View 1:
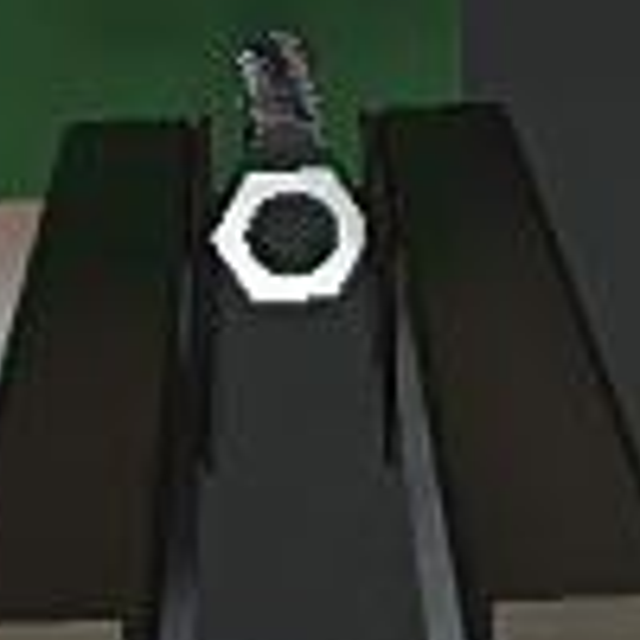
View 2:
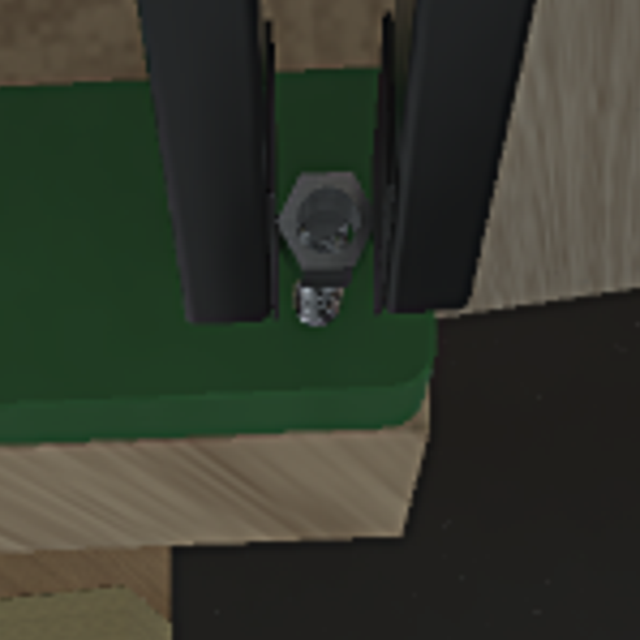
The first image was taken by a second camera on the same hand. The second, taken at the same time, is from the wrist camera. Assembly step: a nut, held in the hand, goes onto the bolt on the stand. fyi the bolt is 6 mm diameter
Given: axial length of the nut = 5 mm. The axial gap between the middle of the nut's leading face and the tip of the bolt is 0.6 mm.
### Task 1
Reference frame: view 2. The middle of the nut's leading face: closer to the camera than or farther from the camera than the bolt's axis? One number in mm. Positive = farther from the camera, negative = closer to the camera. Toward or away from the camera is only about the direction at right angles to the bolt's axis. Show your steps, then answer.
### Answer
View 2: leading end at (324, 242), bolt at (323, 213)
View 1: leading end at (288, 205), bolt at (285, 157)
Let g be the gap along the axis, d the offset away from view 2's camera, and s the offset to the right in view 2
s ≈ 0.3 mm
In view 2 it looks -2.8 mm out along the axis: 0.45 g + 0.89 d = -2.8
In view 1 it looks 3.5 mm out along the axis: 0.35 g - 0.93 d + 0.12 s = 3.5
Solving: g = 0.7 mm, d = -3.5 mm
So: -3.5
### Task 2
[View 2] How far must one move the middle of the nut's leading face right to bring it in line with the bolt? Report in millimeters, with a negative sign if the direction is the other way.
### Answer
-0.3
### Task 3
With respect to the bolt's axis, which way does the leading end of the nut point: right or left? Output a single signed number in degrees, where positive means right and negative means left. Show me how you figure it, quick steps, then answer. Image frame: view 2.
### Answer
Leading end at (324, 242)
10 mm back along its center line: (329, 197)
If it were straight, that would be at (328, 194)
The difference has a component of 2.0 px right
At about 9.47 px/mm, that's 2.0 / 9.47 = 0.2 mm
Its tail end leans asin(0.2 / 10) = 1° that way, so its leading end points left
So: -1
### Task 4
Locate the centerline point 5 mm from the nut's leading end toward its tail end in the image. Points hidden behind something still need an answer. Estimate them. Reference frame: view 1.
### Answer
(292, 234)
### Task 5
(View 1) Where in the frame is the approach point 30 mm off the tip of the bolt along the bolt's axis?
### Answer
(302, 334)
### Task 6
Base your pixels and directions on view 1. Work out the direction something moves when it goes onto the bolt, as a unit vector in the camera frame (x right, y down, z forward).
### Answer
[-0.02, -0.34, 0.94]
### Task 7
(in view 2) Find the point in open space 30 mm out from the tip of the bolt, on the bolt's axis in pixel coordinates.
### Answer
(334, 39)
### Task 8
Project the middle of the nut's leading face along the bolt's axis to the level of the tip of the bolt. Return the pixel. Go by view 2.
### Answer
(324, 245)
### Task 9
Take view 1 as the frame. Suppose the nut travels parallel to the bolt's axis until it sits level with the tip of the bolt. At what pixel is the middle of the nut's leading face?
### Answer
(288, 202)
